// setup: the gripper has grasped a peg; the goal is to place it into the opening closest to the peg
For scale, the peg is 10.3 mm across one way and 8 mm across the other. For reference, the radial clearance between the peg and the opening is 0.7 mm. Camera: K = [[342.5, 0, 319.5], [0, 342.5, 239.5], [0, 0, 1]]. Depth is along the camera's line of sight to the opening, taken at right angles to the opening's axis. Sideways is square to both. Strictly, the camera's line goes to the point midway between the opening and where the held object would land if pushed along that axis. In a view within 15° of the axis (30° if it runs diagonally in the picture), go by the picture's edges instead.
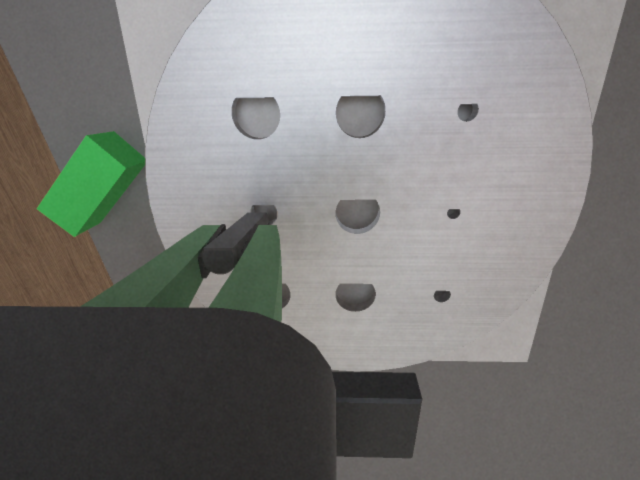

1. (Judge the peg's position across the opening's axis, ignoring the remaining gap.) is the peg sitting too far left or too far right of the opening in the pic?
too far left
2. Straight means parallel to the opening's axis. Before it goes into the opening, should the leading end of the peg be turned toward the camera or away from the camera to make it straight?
toward
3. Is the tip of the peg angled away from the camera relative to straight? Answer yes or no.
yes
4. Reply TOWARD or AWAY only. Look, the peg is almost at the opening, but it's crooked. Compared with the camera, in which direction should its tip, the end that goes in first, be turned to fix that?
TOWARD
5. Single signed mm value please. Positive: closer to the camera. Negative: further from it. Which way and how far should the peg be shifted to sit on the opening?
3
